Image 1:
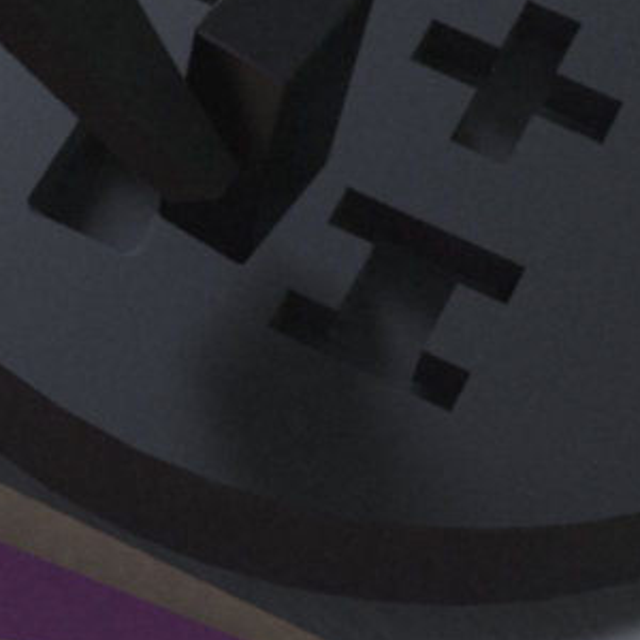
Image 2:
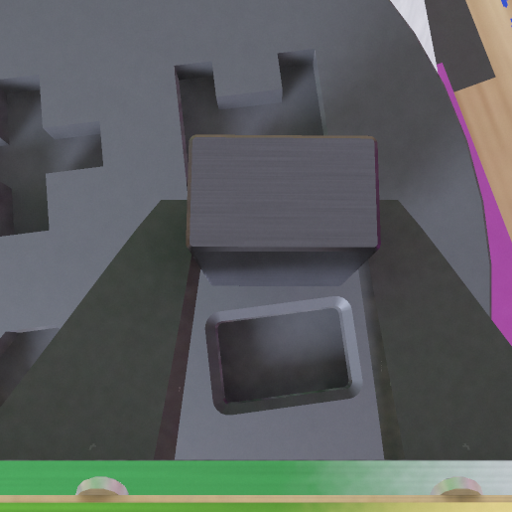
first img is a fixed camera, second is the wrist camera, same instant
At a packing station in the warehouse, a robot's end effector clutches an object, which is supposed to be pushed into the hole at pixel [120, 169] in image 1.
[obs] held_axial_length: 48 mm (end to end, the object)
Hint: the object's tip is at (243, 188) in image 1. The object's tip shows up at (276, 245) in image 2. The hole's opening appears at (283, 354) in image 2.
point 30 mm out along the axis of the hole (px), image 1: (139, 54)
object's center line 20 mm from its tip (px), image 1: (261, 113)
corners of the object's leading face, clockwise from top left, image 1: (245, 114), (325, 161), (240, 265), (159, 215)
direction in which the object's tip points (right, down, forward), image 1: [-0.09, 0.49, 0.86]
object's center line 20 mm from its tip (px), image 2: (278, 227)
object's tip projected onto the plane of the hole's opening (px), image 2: (276, 252)
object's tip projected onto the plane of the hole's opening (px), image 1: (233, 228)
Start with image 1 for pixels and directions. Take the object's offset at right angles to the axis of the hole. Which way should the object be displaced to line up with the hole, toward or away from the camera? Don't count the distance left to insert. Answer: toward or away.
away
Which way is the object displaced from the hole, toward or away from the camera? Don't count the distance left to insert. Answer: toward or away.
toward
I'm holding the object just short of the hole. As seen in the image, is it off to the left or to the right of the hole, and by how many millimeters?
To the right, 20.4 mm
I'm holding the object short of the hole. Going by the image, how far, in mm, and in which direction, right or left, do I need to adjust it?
20.4 mm, left
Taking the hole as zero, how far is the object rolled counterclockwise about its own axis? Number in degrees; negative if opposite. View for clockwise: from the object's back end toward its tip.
-8
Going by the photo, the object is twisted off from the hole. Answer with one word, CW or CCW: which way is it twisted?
CW
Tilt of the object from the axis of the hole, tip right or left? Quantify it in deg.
0 deg
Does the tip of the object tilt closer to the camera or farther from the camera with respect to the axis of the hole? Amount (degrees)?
1 deg farther
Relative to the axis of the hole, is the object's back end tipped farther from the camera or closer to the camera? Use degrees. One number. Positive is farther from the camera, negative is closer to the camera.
-1
